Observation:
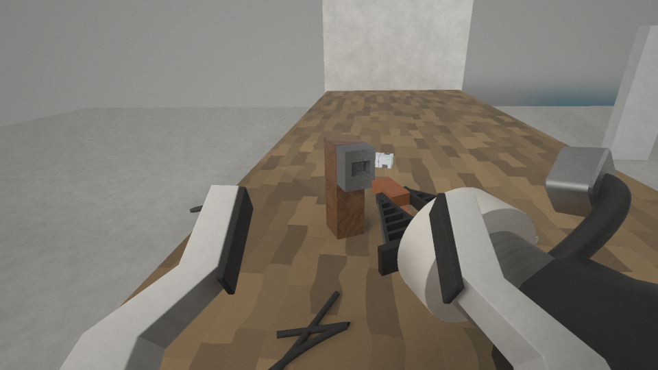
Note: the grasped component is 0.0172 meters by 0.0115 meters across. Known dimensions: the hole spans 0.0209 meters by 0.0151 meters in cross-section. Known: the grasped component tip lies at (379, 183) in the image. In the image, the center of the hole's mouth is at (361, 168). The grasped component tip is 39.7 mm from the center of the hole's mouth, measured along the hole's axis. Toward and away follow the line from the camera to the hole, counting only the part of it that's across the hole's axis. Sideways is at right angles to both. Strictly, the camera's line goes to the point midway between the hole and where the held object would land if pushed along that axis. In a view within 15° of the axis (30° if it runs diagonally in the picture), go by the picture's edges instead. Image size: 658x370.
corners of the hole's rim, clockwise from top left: (351, 162), (370, 160), (369, 173), (351, 176)
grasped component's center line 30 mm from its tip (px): (396, 197)
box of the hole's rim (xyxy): [351, 160, 370, 176]
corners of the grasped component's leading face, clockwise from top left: (371, 180), (388, 176), (388, 187), (371, 191)
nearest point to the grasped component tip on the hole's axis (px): (379, 181)
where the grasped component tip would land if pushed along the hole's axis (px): (361, 170)
